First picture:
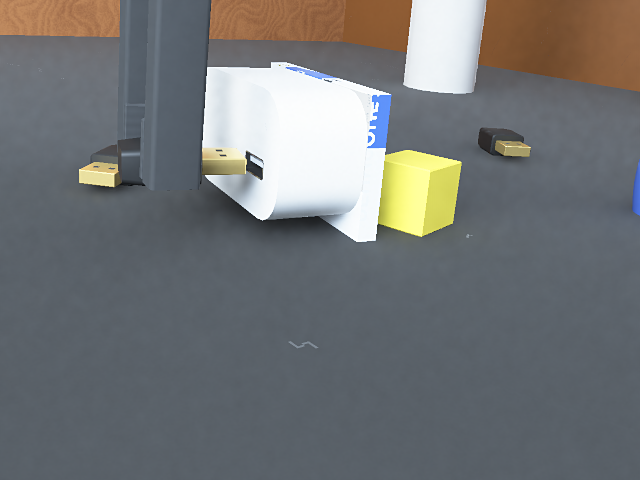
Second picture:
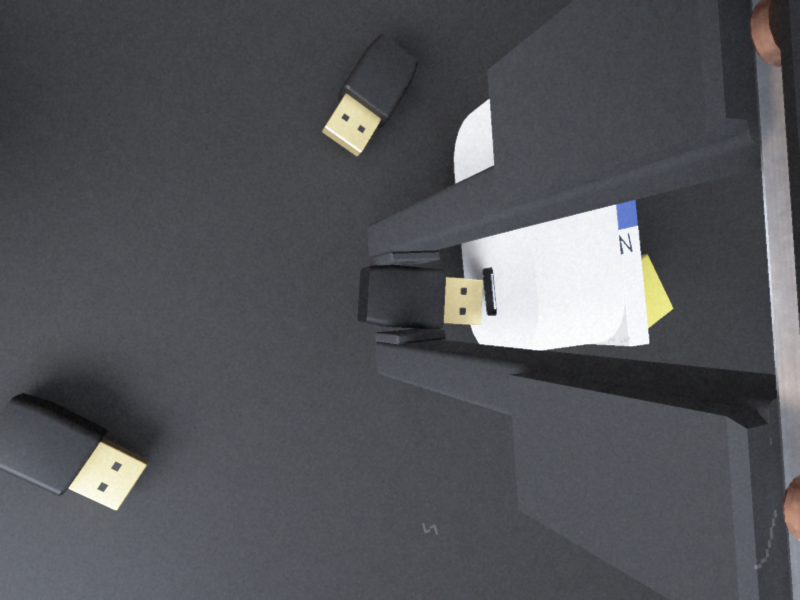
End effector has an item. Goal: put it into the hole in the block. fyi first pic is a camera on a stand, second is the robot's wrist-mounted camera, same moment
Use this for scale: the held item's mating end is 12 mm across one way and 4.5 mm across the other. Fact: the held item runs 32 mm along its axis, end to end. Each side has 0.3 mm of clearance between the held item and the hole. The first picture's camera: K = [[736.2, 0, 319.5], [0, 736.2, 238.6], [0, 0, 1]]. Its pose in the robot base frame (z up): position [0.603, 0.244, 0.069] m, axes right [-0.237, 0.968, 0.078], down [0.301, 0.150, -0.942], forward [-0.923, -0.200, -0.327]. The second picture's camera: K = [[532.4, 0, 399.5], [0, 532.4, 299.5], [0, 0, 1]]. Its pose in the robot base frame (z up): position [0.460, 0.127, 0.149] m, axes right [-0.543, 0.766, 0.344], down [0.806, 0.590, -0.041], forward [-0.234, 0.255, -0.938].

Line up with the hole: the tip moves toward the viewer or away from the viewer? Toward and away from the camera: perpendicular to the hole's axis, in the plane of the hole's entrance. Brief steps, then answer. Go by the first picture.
The first picture: tip at (241, 160), hole at (254, 165)
The second picture: tip at (478, 302), hole at (489, 291)
Let g be the gap along the axis, d the offset away from the first picture's camera, and s the offset downward in the first picture
s ≈ -1.3 mm
In the first picture it looks 3.4 mm out along the axis: 0.93 g + 0.38 d = 3.4
In the second picture it looks 2.7 mm across the axis (down is positive): -0.96 d + 0.26 s = 2.7
Solving: g = 4.9 mm, d = -3.2 mm
So: Away

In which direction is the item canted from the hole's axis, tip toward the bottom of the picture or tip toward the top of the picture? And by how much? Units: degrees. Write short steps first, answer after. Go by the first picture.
Tip at (241, 160)
30 mm back along its center line: (128, 161)
If it were straight, that would be at (131, 165)
The difference has a component of 4.1 px toward the top of the picture
At about 3.91 px/mm, that's 4.1 / 3.91 = 1.0 mm
Its rear end leans asin(1.0 / 30) = 2° that way, so its tip points toward the bottom of the picture
So: Down, 2 degrees

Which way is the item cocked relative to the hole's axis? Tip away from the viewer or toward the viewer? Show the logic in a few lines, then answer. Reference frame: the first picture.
Tip at (241, 160)
30 mm back along its center line: (128, 161)
If it were straight, that would be at (131, 165)
The difference has a component of 3.9 px away from the viewer
At about 0.9 px/mm, that's 3.9 / 0.9 = 4.3 mm
Its rear end leans asin(4.3 / 30) = 8° that way, so its tip points toward the viewer
So: Toward

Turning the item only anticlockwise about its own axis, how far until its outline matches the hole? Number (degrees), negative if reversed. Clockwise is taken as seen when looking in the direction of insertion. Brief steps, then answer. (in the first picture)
Across its tip, its midline runs from (240, 168) to (241, 152)
Matched to the hole, that would run from (241, 168) to (241, 152)
So it's rolled about 1° clockwise
So: 1

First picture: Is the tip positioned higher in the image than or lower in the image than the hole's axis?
Higher

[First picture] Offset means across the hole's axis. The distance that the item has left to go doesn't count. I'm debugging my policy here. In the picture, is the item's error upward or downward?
Upward

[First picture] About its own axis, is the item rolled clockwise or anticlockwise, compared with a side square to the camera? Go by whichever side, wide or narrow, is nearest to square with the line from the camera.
Clockwise
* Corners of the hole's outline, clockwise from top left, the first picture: (246, 151), (263, 161), (262, 179), (245, 168)
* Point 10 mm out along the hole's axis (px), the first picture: (220, 166)
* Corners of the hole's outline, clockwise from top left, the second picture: (483, 270), (492, 268), (496, 314), (487, 314)
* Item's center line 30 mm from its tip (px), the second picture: (371, 295)
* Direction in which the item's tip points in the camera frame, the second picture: [0.94, 0.07, 0.34]
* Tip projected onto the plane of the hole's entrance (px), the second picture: (494, 301)
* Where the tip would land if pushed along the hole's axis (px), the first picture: (258, 160)
